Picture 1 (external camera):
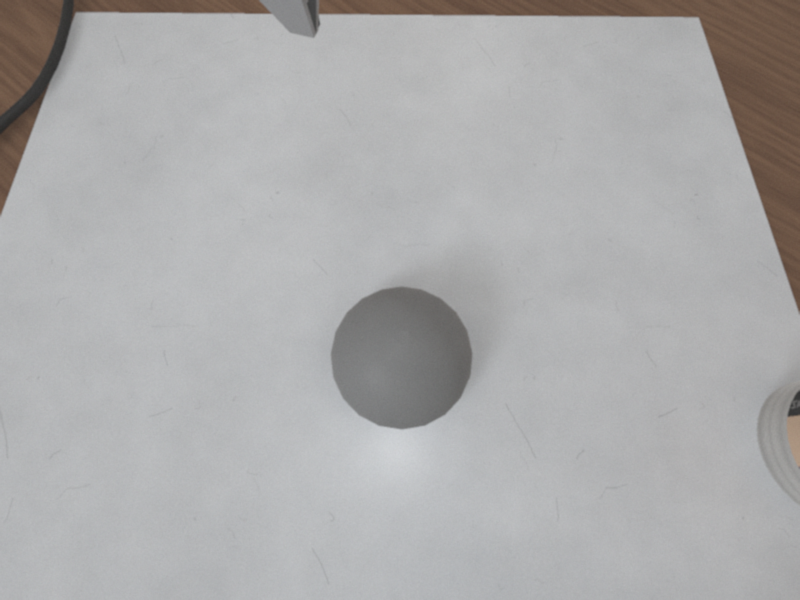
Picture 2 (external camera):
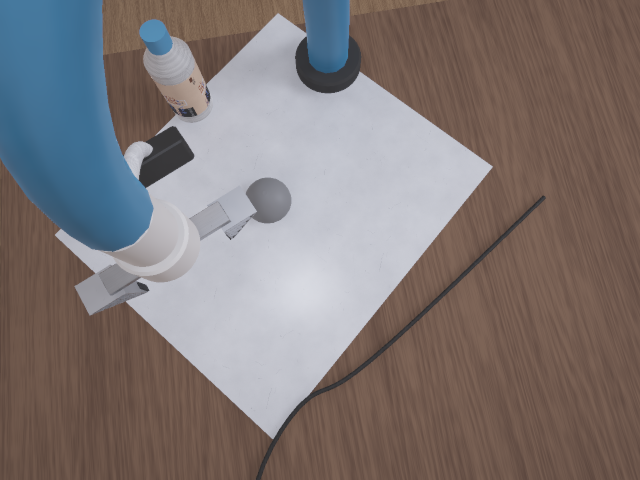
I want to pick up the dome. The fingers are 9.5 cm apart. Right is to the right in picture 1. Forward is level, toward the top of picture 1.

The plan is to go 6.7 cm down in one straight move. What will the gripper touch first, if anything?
Nothing
